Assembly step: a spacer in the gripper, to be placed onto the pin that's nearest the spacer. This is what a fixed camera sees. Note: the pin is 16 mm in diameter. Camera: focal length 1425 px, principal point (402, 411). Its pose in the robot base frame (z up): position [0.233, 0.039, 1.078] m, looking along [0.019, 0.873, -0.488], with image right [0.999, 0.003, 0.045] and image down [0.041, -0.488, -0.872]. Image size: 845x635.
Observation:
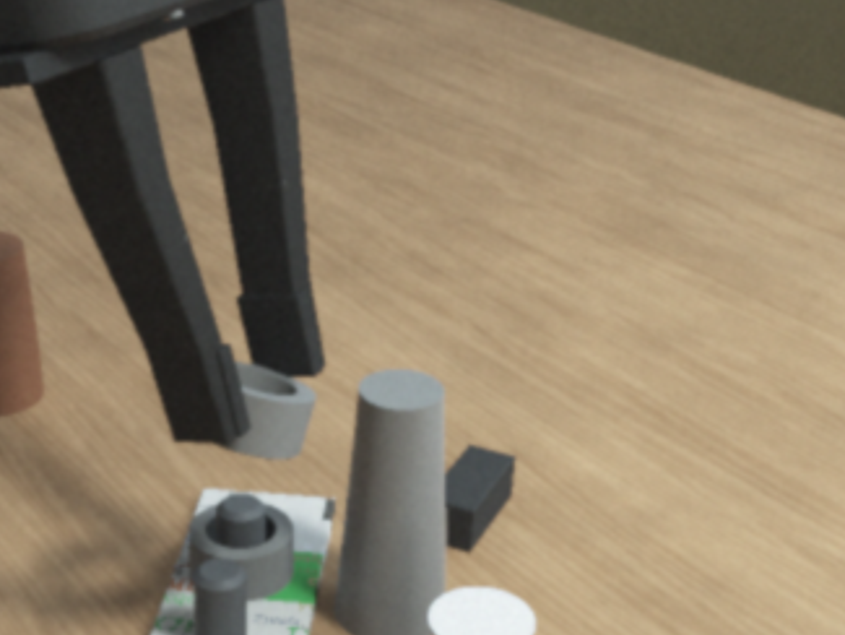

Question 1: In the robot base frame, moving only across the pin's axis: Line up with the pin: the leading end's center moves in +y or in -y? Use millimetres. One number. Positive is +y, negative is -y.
-3

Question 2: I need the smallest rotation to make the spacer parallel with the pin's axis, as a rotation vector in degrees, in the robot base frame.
[14, -14, 0]

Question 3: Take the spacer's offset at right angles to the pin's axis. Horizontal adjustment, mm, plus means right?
-7 mm

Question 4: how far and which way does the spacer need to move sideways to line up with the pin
7 mm left

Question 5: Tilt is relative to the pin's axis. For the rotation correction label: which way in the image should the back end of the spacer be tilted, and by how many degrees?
Left, 16°

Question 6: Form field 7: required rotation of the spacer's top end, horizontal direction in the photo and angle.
Left, 16°

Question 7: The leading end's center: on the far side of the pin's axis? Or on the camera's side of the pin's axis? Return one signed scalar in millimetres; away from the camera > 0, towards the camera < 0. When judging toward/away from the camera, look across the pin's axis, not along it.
2

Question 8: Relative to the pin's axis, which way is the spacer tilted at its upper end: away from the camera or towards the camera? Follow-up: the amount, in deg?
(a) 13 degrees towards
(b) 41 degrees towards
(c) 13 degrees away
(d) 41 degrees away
c

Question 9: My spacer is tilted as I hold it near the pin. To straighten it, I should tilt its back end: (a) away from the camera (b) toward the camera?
b

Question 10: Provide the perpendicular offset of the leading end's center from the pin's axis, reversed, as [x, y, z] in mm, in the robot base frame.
[-7.1, -2.7, 0.0]

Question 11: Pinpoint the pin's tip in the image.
(219, 569)

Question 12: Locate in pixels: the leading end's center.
(242, 436)

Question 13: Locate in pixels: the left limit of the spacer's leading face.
(184, 421)

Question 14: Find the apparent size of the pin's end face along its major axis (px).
40 px

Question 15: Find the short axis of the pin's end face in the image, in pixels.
23 px

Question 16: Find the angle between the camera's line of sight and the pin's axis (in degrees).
54 degrees

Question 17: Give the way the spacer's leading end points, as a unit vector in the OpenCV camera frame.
[-0.29, 0.93, 0.24]

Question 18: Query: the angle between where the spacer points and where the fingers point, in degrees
28 degrees

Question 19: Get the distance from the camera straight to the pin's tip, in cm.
43.2 cm

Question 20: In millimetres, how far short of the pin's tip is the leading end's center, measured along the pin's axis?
45 mm

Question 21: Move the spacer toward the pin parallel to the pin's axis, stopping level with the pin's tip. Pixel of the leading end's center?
(244, 565)

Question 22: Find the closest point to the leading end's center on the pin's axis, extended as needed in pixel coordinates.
(216, 440)
